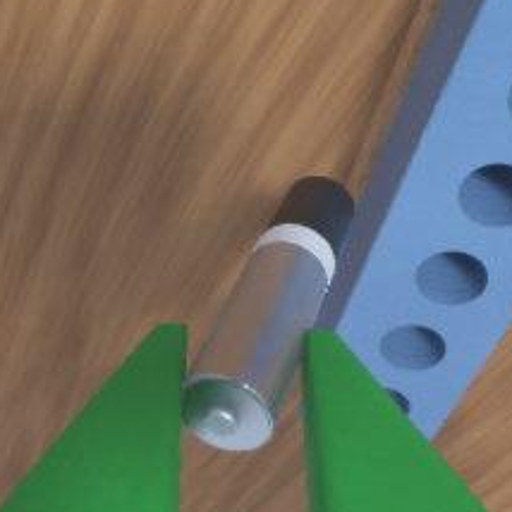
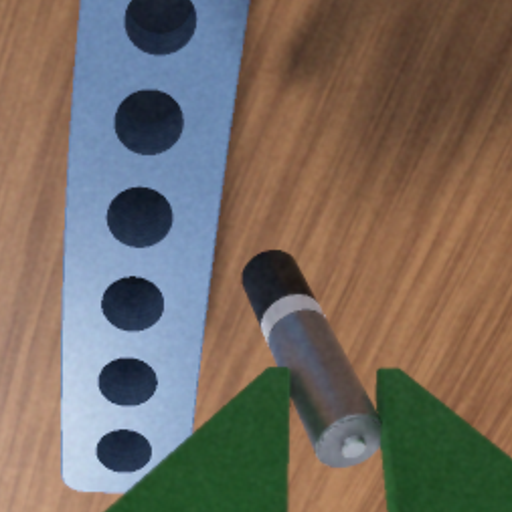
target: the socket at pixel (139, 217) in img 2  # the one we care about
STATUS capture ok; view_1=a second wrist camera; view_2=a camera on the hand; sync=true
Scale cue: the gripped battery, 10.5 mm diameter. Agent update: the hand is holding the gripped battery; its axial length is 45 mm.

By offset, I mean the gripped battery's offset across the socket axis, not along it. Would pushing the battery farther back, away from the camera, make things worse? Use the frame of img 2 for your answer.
Yes

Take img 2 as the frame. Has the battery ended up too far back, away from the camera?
Yes

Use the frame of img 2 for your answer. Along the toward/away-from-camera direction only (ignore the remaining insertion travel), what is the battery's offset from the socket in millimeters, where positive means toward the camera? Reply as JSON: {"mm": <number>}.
{"mm": -13.2}

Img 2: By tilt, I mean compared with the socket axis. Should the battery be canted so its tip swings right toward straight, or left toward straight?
Right

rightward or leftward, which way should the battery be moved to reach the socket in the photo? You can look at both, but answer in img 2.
leftward

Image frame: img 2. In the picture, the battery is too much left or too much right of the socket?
Too much right

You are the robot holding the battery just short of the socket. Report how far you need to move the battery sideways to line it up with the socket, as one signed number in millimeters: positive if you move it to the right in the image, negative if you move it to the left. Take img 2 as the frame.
-21.3 mm

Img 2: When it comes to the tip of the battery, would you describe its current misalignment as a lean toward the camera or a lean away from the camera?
Toward

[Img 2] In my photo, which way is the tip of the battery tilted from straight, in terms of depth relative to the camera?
Toward the camera

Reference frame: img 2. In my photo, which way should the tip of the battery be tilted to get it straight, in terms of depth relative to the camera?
Away from the camera
